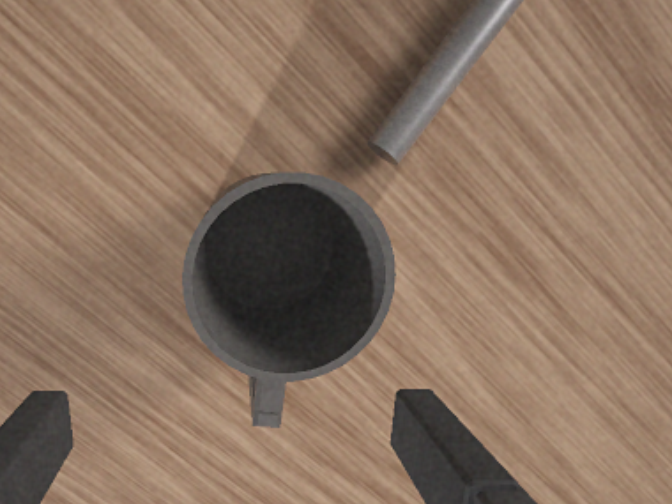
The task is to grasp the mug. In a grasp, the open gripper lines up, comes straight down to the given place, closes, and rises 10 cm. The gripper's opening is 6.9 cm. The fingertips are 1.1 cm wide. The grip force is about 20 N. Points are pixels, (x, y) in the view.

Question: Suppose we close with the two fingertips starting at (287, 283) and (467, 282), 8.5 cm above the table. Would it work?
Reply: Yes.
